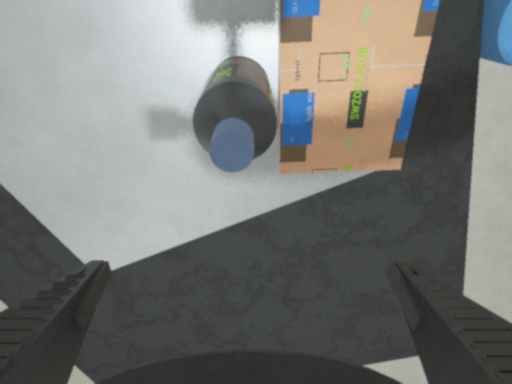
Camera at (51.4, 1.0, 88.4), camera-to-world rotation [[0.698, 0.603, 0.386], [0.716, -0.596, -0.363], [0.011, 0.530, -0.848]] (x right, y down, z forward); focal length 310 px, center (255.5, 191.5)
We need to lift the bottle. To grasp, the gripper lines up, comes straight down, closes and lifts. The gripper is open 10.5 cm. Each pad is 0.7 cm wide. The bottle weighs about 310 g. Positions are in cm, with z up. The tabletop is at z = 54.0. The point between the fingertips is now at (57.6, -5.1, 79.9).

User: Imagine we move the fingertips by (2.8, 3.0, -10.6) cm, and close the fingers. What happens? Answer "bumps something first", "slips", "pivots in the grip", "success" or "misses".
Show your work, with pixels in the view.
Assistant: Open fingertips: (233, 148) and (389, 150)
Their height above the table: 15.3 cm
Way in: a finger hits the bottle at (230, 161).
Answer: bumps something first

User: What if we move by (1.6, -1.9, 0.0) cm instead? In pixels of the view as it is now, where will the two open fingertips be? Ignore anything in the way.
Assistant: (119, 309) and (367, 309)

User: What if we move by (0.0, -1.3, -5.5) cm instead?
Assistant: (137, 204) and (329, 205)

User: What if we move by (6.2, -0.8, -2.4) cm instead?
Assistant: (222, 301) and (419, 301)

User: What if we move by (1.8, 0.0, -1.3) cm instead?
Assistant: (159, 266) and (398, 267)
